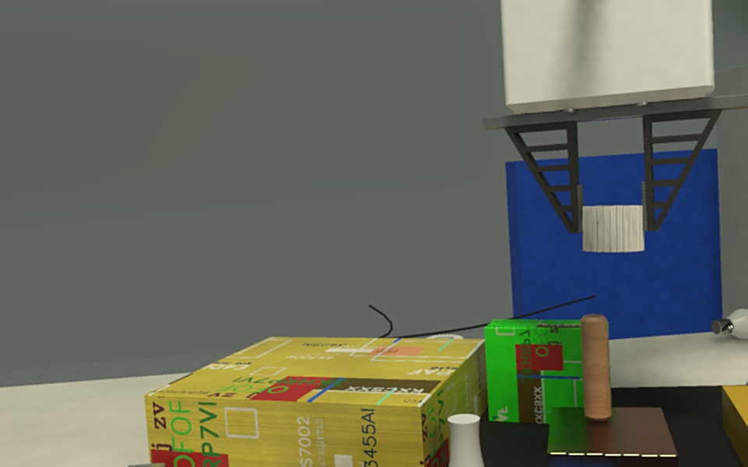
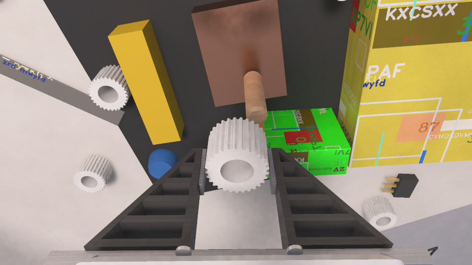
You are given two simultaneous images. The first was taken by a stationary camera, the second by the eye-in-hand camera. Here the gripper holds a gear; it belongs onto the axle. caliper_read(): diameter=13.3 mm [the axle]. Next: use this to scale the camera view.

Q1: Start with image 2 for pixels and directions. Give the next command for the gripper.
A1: Swing the gear's tail end 3 deg toward the viewer, pivoting on its leading end. Shift the gear 12 mm to the right and 10 mm away from the viewer. Then guide it straight on.
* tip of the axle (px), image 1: (593,315)
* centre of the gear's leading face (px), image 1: (613,250)
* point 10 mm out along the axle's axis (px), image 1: (592,296)
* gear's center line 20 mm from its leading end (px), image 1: (612,209)
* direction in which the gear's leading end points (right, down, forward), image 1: [0.02, 1.00, 0.04]
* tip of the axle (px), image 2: (257,117)
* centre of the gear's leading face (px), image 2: (237,140)
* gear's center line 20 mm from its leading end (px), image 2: (237,168)
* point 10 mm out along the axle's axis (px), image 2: (258,126)
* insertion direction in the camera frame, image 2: [-0.01, -0.58, 0.81]
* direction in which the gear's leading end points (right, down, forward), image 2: [0.01, -0.62, 0.78]
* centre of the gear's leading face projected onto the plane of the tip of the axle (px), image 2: (236,105)
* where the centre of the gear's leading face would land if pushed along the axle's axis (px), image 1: (616,319)

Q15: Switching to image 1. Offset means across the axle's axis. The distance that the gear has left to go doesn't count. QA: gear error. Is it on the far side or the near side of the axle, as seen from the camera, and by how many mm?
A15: Near side, 10 mm

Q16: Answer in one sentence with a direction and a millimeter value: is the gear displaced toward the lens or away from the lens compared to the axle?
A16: It is displaced 10 mm toward the lens.
